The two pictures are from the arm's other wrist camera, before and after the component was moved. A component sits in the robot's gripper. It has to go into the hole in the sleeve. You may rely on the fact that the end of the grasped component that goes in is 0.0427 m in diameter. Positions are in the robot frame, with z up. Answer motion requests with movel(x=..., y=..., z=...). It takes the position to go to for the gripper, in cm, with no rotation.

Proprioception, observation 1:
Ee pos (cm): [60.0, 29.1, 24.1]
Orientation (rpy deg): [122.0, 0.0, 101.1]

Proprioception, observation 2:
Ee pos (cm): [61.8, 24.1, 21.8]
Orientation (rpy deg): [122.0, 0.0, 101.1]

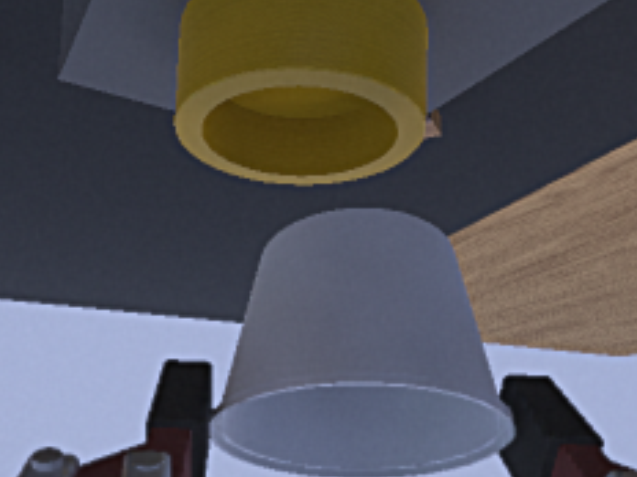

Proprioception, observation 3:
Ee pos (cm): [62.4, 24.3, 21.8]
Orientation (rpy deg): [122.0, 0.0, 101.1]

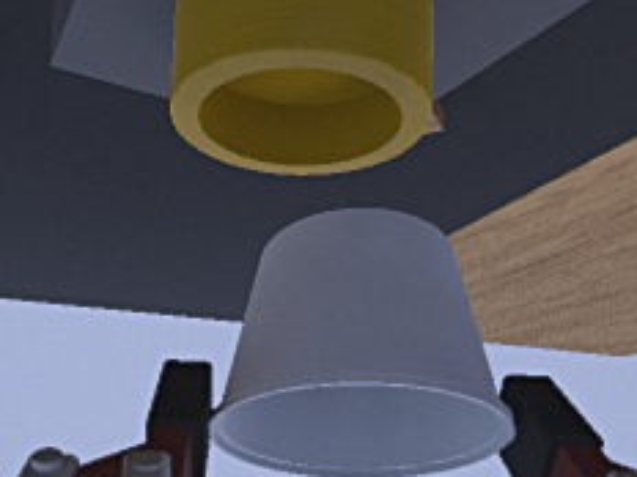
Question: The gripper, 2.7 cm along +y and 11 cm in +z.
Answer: movel(x=62.4, y=27.0, z=32.8)
